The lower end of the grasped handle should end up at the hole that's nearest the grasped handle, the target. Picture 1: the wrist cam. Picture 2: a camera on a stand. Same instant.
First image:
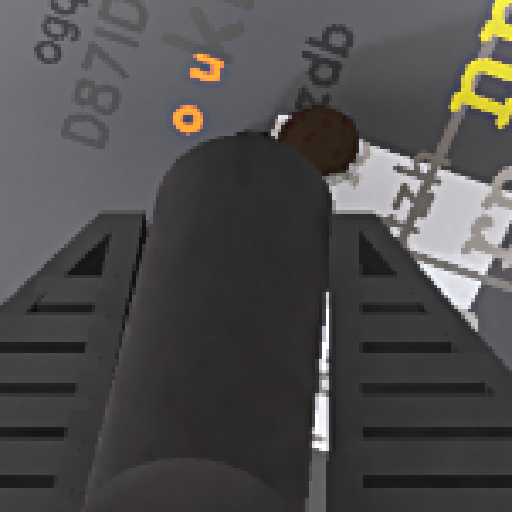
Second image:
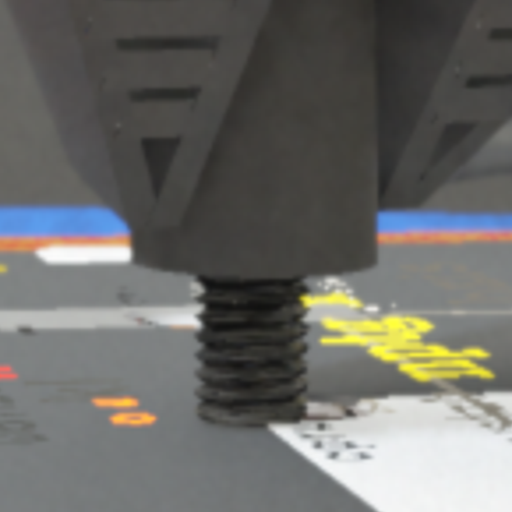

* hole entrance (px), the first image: (318, 146)
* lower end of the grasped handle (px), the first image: (253, 163)
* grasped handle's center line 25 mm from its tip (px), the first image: (235, 271)
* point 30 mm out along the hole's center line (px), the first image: (311, 276)
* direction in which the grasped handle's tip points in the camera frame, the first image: [0.00, -0.35, 0.93]
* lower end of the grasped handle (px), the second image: (250, 415)
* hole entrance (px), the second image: (311, 406)
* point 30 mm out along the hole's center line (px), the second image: (319, 54)
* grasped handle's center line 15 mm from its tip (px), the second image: (253, 238)
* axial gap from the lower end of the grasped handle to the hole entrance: 0.4 mm
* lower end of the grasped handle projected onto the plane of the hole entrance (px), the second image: (250, 420)
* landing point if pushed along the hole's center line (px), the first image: (253, 162)

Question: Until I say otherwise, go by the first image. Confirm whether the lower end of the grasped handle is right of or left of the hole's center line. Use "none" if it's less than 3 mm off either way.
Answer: left

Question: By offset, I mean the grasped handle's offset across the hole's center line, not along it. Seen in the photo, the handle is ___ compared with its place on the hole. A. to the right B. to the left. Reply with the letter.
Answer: B

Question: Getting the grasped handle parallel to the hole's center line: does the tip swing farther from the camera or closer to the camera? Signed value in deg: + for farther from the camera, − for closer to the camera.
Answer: 0

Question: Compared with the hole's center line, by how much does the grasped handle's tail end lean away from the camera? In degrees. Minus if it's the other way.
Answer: 0

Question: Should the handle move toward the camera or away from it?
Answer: toward

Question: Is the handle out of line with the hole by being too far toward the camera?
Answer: No

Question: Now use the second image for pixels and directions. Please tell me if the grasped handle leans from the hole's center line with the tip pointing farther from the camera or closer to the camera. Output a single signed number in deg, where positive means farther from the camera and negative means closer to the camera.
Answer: 0

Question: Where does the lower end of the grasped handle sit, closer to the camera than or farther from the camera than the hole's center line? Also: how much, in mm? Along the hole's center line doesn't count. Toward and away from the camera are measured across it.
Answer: 6.7 mm closer

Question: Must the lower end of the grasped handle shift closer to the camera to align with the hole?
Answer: no
